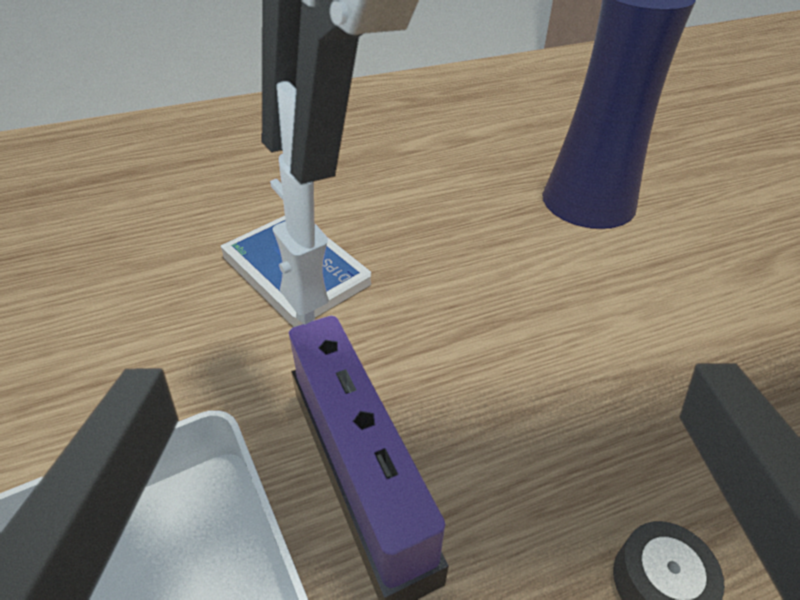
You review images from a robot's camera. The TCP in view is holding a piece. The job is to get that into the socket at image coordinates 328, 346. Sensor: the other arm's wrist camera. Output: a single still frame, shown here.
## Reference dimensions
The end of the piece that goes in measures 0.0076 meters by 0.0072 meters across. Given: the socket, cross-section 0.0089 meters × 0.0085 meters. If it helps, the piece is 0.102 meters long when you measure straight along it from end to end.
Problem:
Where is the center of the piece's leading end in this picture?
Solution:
(305, 317)
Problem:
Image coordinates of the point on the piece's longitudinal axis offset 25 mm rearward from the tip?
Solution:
(303, 277)
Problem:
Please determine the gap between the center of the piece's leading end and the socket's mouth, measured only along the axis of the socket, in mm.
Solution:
23.3
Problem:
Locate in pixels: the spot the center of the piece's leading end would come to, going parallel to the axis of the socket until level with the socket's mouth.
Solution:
(311, 353)
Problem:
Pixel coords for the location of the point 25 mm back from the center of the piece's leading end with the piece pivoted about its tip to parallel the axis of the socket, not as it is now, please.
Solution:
(298, 272)
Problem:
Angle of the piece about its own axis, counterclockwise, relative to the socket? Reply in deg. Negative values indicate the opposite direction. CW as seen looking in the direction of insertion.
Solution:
11.8
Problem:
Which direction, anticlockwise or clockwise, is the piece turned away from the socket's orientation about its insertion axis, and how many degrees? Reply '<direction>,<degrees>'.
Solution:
anticlockwise,11.8
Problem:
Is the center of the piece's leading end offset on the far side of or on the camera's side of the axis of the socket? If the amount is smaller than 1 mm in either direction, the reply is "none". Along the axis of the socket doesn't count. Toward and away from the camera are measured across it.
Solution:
camera's side
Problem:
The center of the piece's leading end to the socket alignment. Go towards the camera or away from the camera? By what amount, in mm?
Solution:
2.5 mm away
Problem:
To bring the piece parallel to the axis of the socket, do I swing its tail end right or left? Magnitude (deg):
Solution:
3.3° left
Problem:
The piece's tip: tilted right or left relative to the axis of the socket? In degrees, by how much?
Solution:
3.3° left
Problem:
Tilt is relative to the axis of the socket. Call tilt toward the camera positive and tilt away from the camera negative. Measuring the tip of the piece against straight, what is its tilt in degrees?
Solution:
-5.9°
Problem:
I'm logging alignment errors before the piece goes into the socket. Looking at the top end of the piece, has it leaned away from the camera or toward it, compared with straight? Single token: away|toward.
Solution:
toward
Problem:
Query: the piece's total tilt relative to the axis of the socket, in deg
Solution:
6.7
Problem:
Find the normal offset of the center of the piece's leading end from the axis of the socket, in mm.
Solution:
8.3
